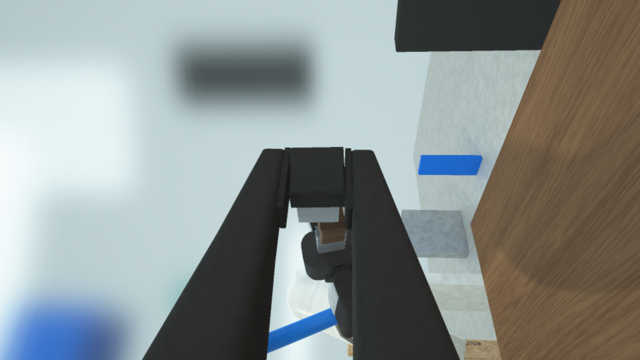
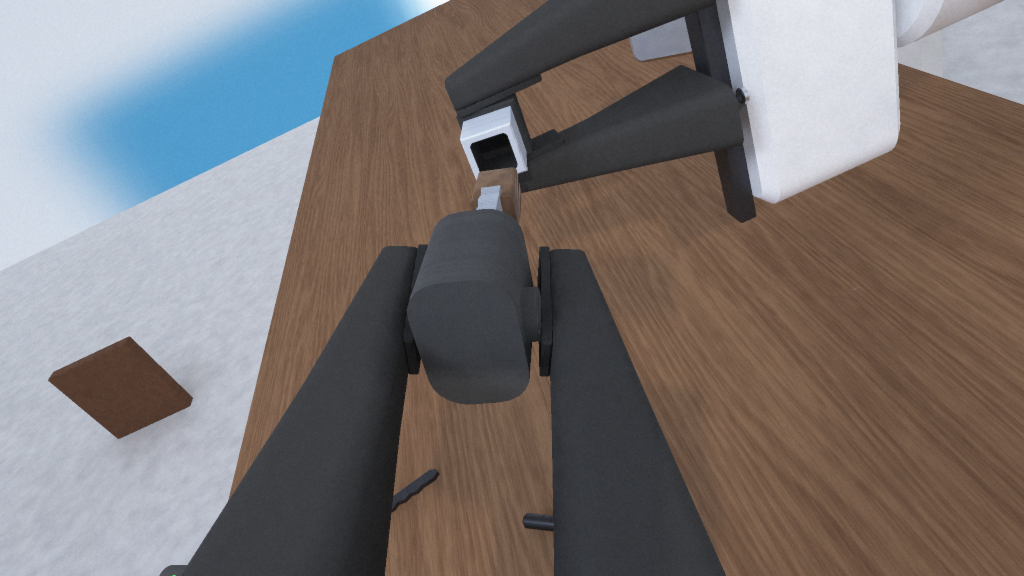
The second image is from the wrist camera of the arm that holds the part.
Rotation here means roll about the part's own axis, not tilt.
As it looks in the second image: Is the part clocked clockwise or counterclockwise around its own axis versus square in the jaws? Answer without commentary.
counterclockwise
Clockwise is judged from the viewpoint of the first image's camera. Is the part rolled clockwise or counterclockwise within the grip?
clockwise
